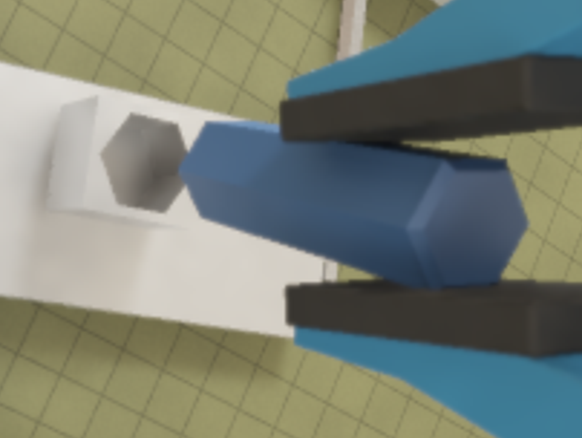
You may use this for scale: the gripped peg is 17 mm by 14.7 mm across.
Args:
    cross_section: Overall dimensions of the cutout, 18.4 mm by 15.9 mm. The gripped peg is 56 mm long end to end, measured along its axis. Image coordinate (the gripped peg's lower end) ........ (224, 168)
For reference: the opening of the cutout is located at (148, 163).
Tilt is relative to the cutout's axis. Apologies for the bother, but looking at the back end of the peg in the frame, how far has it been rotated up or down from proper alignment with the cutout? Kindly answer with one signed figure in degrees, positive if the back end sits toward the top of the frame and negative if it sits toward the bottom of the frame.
-9°
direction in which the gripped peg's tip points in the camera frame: [-0.40, -0.16, 0.90]
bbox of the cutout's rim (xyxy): [101, 113, 192, 212]
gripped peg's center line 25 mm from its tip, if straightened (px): (320, 159)
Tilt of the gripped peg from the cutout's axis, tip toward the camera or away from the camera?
away
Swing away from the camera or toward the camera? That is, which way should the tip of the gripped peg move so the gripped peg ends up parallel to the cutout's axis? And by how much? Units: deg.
toward, 2 degrees
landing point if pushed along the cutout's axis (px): (151, 176)
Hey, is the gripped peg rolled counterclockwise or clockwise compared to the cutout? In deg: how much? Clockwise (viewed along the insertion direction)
counterclockwise, 11 degrees
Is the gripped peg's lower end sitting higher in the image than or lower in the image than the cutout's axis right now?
lower
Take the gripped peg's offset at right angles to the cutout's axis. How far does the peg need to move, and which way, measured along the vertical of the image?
2.2 mm toward the top
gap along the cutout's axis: 24.4 mm
